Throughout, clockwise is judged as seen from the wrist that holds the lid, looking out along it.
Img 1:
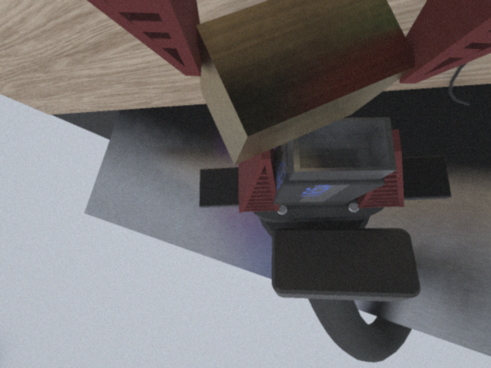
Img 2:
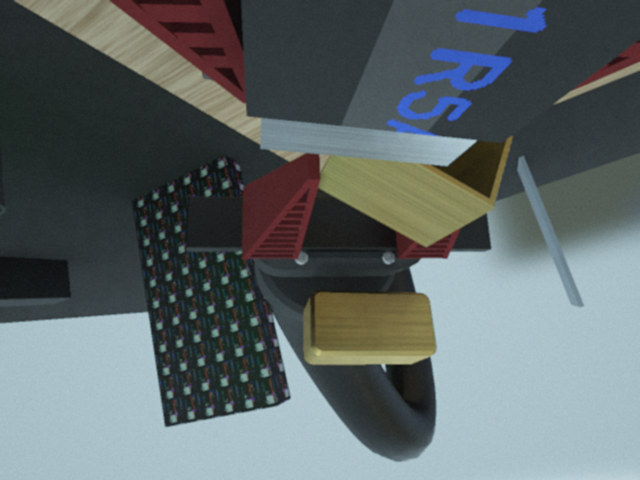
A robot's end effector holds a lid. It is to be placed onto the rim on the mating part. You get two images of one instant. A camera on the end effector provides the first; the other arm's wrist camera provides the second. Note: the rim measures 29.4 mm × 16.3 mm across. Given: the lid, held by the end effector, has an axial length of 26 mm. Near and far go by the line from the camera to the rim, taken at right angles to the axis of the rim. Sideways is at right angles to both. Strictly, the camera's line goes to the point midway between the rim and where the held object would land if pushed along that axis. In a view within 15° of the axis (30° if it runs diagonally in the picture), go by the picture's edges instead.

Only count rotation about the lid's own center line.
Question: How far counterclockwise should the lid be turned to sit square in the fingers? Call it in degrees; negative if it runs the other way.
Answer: -27
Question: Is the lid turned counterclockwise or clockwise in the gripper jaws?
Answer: counterclockwise
